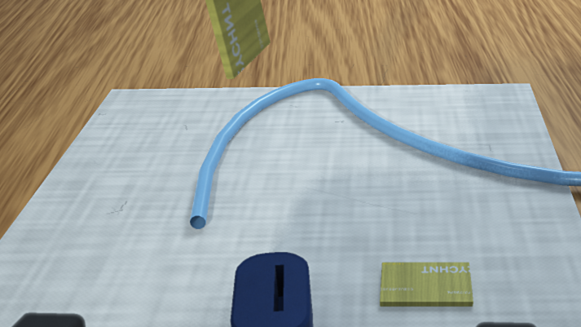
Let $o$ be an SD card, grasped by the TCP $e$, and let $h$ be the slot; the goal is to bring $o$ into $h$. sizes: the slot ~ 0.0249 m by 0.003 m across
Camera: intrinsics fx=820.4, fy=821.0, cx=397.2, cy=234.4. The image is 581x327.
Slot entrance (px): [278, 287]
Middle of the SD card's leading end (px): [249, 60]
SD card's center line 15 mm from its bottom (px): [235, 5]
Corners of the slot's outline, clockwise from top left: [274, 265], [284, 264], [283, 310], [273, 311]
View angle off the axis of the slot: 55°
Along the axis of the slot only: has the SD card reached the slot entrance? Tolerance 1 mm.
No
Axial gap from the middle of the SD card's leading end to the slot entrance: 74.1 mm
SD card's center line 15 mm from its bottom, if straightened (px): [243, 4]
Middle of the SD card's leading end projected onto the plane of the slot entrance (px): [275, 287]
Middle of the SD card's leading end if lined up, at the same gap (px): [254, 60]
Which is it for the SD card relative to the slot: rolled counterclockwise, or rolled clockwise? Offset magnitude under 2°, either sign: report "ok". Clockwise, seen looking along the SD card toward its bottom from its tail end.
Clockwise
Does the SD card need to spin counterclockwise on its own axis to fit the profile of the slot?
Yes
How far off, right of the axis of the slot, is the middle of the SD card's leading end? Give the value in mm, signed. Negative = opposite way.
-1.2
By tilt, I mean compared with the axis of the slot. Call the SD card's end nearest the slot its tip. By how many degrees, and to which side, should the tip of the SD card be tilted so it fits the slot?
7° to the left
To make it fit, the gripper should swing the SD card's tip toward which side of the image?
Left
